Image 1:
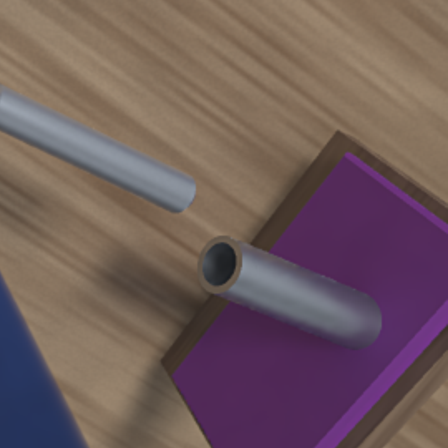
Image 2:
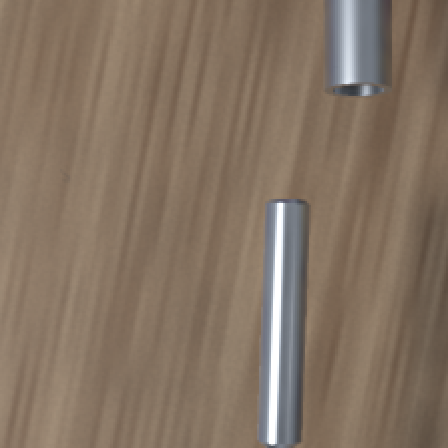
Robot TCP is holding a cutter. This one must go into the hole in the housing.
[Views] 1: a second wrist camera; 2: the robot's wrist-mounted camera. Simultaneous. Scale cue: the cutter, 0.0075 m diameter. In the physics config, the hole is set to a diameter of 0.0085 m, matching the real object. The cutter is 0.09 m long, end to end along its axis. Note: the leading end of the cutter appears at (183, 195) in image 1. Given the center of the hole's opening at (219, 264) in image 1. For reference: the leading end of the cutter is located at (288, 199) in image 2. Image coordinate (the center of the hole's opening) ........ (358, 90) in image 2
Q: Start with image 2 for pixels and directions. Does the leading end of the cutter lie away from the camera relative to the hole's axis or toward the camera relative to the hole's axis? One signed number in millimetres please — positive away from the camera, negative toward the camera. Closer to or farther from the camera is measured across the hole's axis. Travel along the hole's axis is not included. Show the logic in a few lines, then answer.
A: Image 2: leading end at (288, 199), hole at (358, 90)
Image 1: leading end at (183, 195), hole at (219, 264)
Let g be the gap along the axis, d the offset away from image 2's camera, and s the offset to the right in image 2
s ≈ -11.7 mm
In image 2 it looks 17.3 mm out along the axis: 0.98 g + 0.21 d + 0.01 s = 17.3
In image 1 it looks 8.5 mm out along the axis: 0.77 g + 0.6 d + 0.21 s = 8.5
Solving: g = 19.1 mm, d = -6.3 mm
So: -6.3
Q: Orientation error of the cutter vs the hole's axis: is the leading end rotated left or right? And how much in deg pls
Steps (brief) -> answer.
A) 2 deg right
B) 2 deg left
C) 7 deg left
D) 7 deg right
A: Leading end at (288, 199)
30 mm back along its center line: (281, 382)
If it were straight, that would be at (288, 382)
The difference has a component of 6.7 px left
At about 6.07 px/mm, that's 6.7 / 6.07 = 1.1 mm
Its back end leans asin(1.1 / 30) = 2° that way, so its leading end points right
So: A
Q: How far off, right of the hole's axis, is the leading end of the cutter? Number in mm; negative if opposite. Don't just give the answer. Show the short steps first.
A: Leading end at (288, 199), hole at (358, 90)
Gap along the axis ≈ 19.1 mm
Pushed straight in, it lands at (288, 83)
Its miss has a component of 70.0 px left
Scale that way ≈ 6.0 px/mm
Offset = 70.0 / 6.0 = 11.7 mm
So: -11.7
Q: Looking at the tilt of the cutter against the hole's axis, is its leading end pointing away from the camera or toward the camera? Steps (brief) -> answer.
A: If it were straight, the cutter would be seen about 84° from end-on
It's seen about 86° from end-on
Its back end leans 86 - 84 = 2° away from the camera, so its leading end points toward the camera
So: toward
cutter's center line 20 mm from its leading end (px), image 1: (87, 149)
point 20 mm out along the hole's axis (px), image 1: (129, 227)
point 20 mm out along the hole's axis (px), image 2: (358, 208)
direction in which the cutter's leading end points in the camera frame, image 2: [0.03, -1.00, -0.03]
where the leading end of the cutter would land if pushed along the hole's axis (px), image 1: (273, 233)
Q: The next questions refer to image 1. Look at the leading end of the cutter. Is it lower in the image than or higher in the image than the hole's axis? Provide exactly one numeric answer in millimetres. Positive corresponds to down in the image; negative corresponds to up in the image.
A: -9.2
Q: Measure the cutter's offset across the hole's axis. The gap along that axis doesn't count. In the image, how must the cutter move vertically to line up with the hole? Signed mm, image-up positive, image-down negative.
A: -9.2 mm
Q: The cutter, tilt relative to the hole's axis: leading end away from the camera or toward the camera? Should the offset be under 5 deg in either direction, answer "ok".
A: ok
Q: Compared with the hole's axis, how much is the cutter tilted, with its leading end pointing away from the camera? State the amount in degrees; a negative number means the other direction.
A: -1
